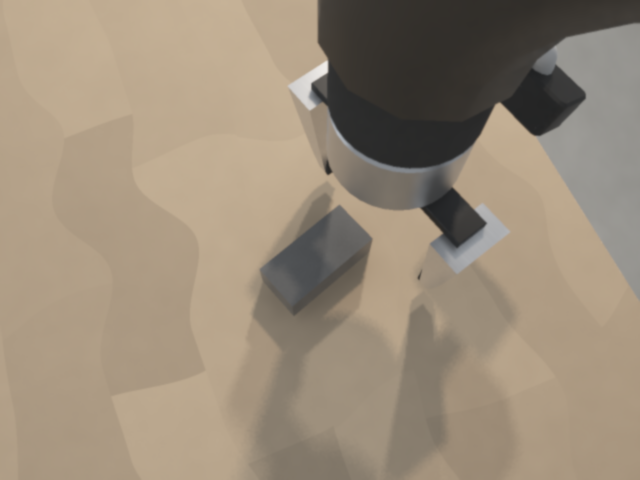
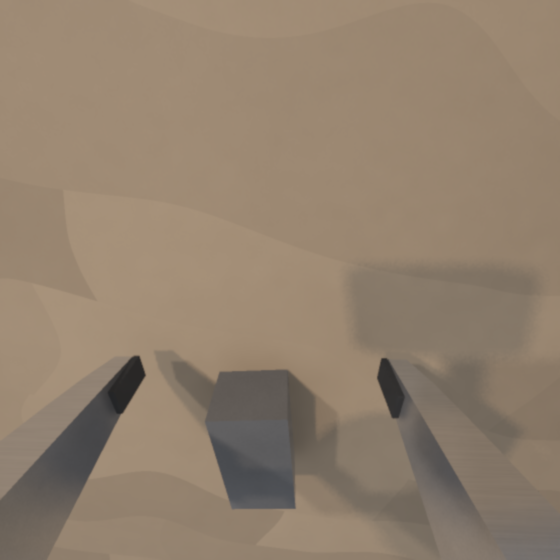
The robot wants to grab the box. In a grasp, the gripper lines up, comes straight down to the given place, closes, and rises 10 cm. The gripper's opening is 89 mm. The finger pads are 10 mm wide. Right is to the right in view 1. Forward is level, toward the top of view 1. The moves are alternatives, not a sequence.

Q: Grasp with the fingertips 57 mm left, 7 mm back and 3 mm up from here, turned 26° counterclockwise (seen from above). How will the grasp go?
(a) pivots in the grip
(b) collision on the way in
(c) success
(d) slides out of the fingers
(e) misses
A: b

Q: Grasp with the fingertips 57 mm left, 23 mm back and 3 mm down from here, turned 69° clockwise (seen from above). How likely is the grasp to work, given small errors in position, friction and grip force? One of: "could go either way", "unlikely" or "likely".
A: unlikely

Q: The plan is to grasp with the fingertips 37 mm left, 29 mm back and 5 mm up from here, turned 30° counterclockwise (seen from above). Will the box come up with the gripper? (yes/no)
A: yes

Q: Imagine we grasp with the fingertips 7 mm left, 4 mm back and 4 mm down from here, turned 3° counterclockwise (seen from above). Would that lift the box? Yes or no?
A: No

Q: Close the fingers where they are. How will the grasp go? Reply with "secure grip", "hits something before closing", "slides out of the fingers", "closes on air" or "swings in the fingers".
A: closes on air

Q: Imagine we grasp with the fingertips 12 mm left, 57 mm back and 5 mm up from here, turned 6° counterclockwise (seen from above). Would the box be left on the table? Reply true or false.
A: true

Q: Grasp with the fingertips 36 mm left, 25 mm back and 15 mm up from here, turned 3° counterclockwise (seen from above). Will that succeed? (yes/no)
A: no
